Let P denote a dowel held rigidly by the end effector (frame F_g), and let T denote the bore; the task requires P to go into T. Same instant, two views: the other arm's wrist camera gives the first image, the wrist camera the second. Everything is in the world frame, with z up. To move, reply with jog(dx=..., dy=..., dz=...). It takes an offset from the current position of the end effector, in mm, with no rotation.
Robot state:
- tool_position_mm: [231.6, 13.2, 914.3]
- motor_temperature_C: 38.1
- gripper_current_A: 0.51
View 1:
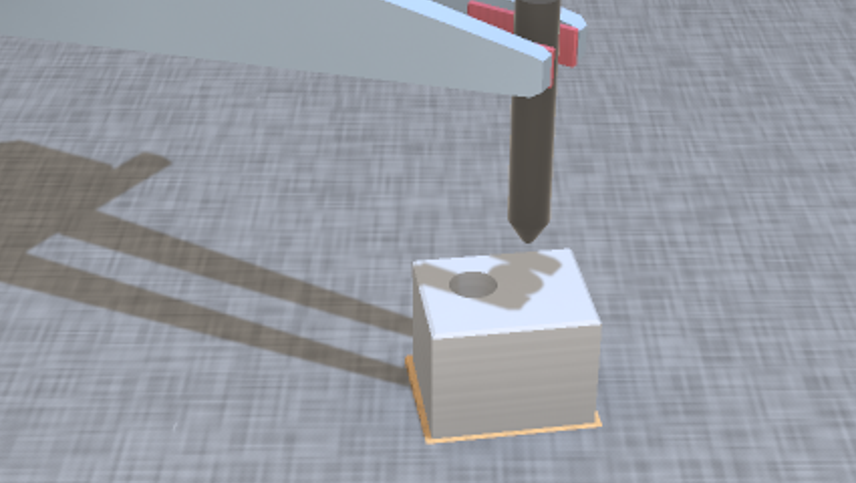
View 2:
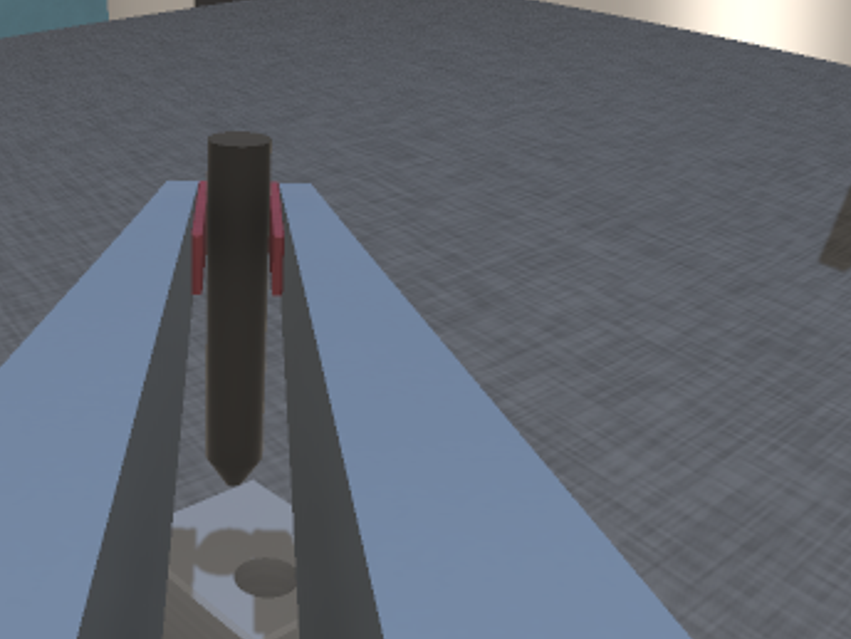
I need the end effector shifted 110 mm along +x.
jog(dx=110.0, dy=0.0, dz=0.0)
